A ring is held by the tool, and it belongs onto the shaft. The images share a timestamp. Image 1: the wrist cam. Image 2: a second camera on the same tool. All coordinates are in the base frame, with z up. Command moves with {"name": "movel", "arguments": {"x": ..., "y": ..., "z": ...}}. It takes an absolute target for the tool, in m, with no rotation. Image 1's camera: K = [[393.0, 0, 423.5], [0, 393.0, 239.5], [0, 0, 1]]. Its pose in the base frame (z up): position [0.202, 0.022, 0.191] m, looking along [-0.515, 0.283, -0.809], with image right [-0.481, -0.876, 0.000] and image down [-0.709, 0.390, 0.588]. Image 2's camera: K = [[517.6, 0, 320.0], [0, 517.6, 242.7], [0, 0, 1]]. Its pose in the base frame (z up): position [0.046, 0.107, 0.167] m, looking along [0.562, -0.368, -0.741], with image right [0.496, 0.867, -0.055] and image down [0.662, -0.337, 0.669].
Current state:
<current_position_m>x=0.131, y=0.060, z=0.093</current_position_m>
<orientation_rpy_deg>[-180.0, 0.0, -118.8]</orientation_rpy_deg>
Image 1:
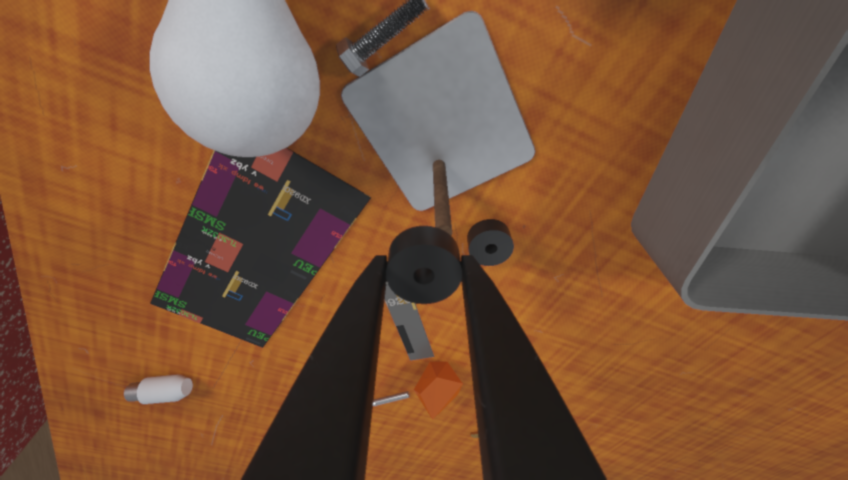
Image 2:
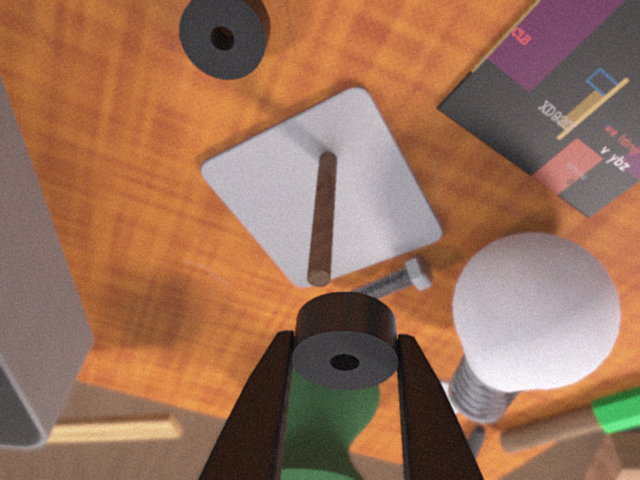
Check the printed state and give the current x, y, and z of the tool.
x=0.131, y=0.060, z=0.093
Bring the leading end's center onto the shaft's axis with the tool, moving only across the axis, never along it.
{"name": "movel", "arguments": {"x": 0.127, "y": 0.054, "z": 0.093}}
